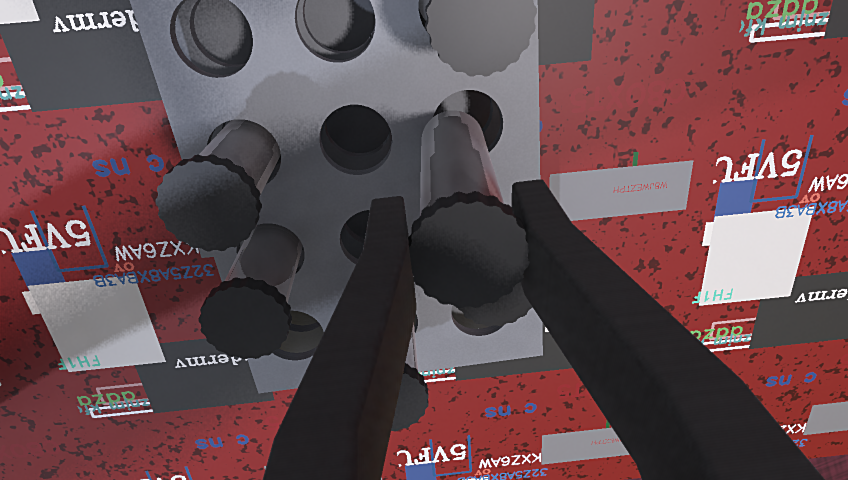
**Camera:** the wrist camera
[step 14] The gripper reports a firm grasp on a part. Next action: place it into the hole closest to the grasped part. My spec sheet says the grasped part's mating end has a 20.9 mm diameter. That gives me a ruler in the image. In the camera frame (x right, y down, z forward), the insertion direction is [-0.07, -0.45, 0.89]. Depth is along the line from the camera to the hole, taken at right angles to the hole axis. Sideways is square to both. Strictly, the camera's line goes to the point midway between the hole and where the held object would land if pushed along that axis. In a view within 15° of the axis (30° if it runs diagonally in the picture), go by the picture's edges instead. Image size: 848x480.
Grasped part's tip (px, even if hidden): (452, 140)
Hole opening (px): (467, 126)
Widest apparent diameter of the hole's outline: 73 px
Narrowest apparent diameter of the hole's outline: 69 px
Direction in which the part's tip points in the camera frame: [0.00, -0.47, 0.88]
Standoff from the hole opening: 1 mm
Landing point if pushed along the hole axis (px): (452, 139)
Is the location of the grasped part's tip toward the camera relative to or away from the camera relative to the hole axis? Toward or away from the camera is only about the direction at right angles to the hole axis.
Away
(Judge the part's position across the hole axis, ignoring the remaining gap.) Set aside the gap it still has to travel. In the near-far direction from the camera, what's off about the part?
It's too far from the camera.
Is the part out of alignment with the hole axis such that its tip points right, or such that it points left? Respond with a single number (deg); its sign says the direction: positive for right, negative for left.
4.3
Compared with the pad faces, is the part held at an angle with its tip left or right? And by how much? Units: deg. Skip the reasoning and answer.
Right, 4.0°
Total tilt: 4.3°
